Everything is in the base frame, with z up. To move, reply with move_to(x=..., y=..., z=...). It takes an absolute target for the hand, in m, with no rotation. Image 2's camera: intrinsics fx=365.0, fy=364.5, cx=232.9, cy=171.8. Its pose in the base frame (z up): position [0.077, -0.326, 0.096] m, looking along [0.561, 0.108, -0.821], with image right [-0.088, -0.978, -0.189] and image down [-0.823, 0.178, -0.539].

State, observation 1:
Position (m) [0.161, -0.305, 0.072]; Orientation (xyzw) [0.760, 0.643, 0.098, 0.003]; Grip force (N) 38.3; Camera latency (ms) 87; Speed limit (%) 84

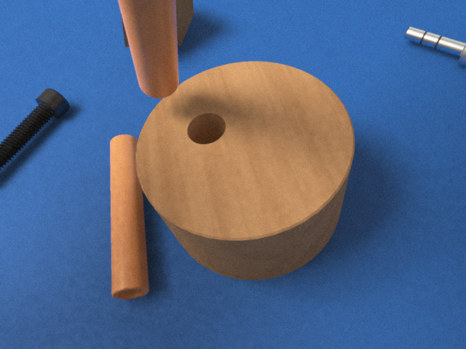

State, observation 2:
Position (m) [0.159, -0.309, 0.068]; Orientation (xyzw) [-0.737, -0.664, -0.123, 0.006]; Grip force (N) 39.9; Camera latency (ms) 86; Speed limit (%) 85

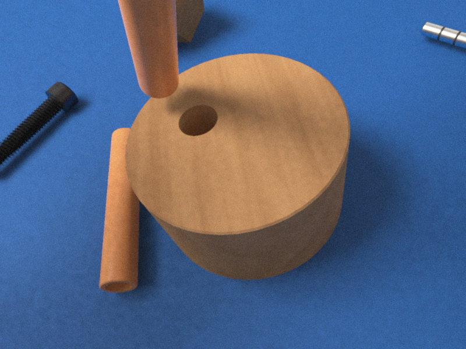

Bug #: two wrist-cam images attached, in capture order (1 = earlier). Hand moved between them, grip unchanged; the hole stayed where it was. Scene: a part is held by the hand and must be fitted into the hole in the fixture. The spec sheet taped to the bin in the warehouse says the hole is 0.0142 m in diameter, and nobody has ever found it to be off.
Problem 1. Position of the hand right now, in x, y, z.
[0.159, -0.309, 0.068]

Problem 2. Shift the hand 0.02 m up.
move_to(x=0.159, y=-0.309, z=0.088)

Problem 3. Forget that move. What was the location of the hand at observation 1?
[0.161, -0.305, 0.072]
